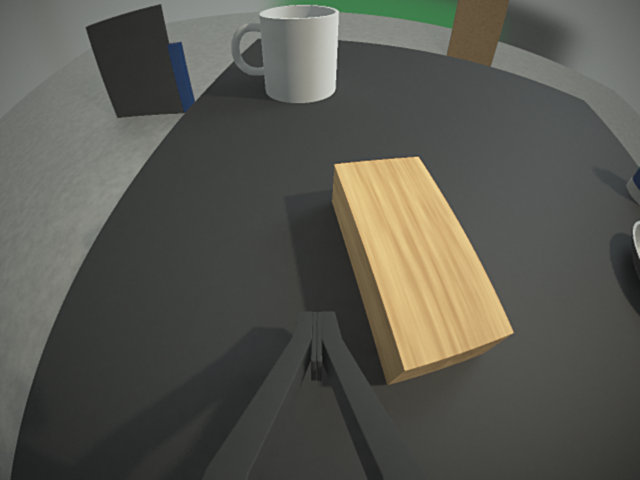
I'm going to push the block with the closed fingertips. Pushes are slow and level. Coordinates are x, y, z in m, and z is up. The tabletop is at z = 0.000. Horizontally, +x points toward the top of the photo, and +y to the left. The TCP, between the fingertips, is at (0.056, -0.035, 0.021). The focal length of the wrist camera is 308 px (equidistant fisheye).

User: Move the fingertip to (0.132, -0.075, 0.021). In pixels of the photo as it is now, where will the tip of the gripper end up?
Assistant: (381, 204)

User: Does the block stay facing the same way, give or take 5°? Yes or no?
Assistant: No

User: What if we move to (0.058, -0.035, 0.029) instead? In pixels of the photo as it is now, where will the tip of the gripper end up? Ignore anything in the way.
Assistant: (317, 310)

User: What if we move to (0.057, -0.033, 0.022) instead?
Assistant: (312, 318)

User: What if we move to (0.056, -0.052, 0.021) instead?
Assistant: (353, 321)

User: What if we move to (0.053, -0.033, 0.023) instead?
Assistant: (313, 325)
